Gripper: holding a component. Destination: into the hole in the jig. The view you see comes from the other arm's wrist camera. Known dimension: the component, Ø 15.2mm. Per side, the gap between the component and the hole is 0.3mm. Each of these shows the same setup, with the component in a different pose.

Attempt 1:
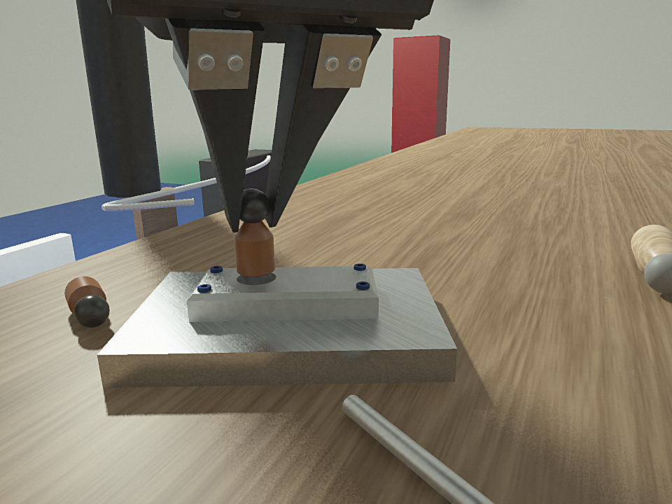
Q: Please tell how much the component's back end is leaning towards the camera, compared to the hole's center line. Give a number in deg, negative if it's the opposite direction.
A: 0
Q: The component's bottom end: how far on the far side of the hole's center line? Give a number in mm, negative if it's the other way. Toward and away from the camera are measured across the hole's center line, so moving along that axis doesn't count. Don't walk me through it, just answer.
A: 0.0
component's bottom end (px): (256,270)

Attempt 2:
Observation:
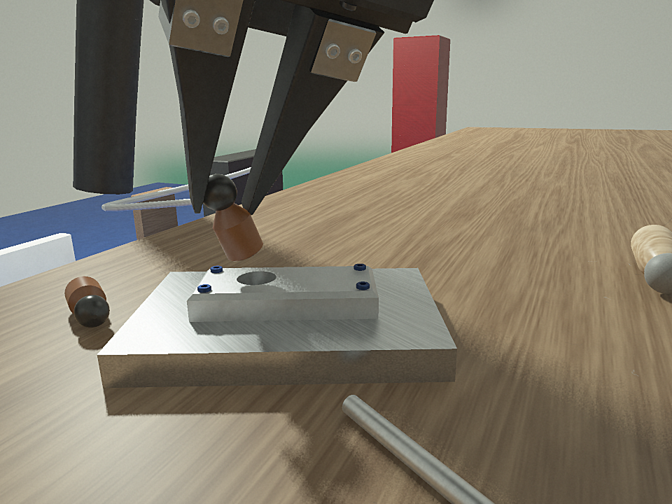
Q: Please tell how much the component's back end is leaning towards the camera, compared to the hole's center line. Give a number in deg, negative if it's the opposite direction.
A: 8
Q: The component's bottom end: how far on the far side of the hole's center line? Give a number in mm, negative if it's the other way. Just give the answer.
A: 1.3
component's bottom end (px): (245,251)

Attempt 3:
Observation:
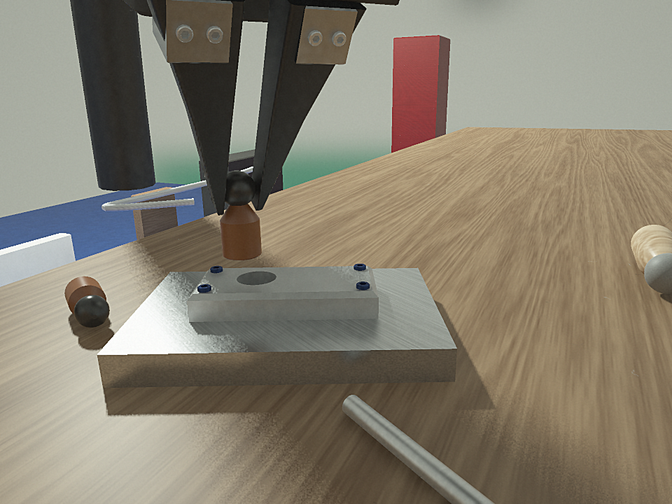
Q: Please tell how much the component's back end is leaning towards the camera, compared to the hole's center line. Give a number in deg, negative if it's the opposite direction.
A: 0
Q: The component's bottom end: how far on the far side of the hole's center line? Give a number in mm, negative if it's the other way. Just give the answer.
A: -0.2
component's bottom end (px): (242,254)

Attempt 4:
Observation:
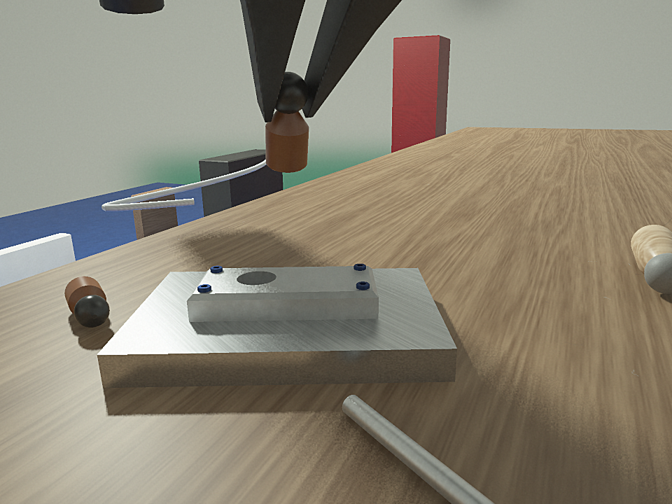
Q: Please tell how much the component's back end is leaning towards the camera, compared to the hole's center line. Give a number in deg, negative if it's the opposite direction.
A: 20
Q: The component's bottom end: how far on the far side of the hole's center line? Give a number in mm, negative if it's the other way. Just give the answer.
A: -5.8
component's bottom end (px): (286,163)
